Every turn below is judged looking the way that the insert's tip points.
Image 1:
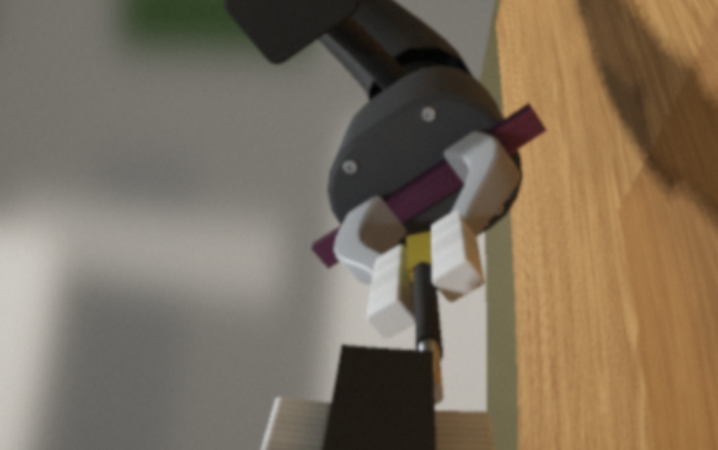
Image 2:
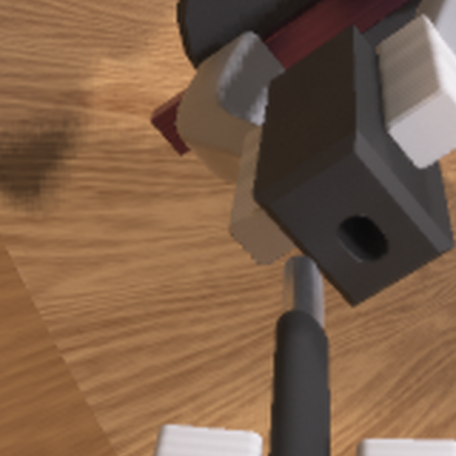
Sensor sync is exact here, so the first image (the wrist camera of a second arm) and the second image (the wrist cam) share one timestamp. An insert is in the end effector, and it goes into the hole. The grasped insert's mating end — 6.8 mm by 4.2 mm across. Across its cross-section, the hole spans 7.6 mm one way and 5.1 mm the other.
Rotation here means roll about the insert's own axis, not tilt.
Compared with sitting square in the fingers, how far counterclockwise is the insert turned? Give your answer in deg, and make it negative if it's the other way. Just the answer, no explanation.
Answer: 23
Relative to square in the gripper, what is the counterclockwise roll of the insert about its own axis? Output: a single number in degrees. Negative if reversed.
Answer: 23
